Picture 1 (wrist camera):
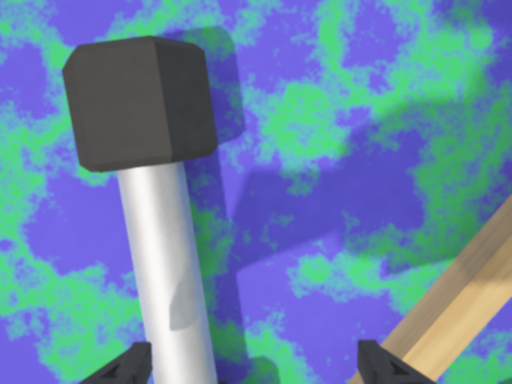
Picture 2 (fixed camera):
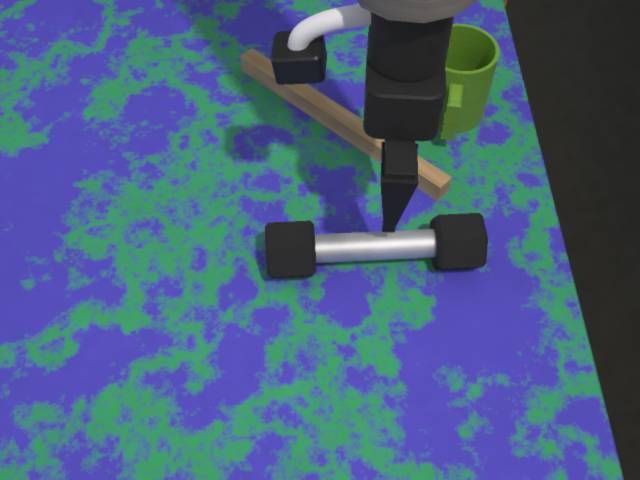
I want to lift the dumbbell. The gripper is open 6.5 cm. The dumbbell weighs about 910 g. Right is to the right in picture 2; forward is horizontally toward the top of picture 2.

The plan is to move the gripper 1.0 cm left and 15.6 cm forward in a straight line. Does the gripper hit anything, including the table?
No
